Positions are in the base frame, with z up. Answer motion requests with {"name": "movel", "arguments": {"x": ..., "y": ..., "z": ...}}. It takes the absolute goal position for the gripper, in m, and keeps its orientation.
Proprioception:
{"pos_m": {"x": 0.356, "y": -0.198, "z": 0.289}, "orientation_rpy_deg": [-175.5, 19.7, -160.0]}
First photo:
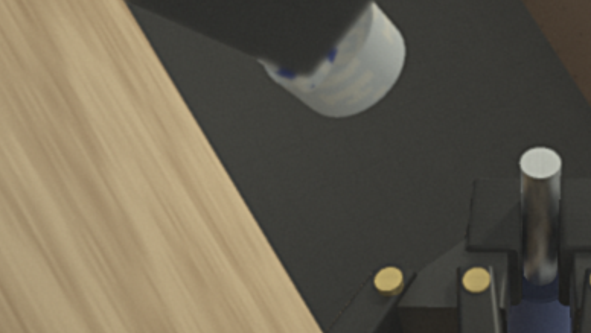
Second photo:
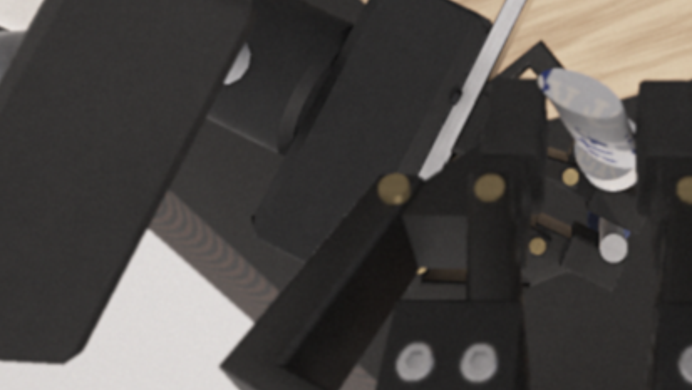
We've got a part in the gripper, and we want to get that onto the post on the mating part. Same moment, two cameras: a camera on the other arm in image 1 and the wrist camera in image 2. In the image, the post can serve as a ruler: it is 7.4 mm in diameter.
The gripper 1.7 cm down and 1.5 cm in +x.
{"name": "movel", "arguments": {"x": 0.371, "y": -0.198, "z": 0.272}}

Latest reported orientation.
[-175.5, 19.7, -160.0]
